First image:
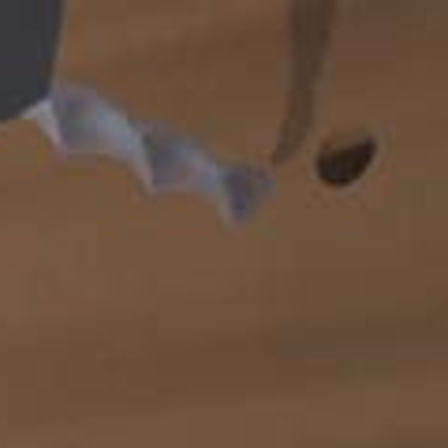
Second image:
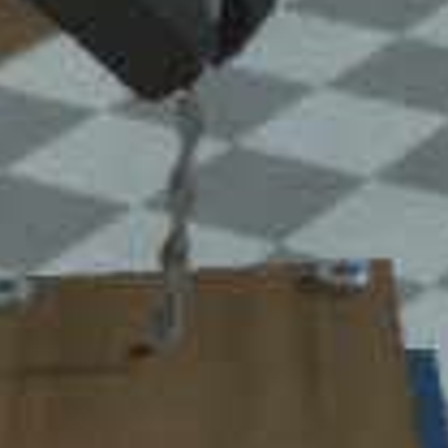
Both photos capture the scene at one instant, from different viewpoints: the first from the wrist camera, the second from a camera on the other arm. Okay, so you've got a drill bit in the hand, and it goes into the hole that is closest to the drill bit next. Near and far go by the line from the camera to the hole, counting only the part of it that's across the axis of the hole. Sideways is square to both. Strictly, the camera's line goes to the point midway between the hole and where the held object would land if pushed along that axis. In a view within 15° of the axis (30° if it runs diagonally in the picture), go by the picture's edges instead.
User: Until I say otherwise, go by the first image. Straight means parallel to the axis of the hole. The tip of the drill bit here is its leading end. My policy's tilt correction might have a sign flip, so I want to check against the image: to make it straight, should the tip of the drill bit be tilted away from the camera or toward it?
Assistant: The tip should be tilted toward the camera.
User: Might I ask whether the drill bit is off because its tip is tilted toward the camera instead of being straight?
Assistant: No
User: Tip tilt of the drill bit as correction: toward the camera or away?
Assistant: As correction, the tip should be tilted 9° toward the camera.
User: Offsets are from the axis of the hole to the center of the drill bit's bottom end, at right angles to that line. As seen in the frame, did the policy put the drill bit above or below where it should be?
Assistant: Below
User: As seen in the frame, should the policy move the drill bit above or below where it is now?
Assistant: Above
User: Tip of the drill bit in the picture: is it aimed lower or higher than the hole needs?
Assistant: higher
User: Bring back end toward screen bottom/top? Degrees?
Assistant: Toward screen top, 6°
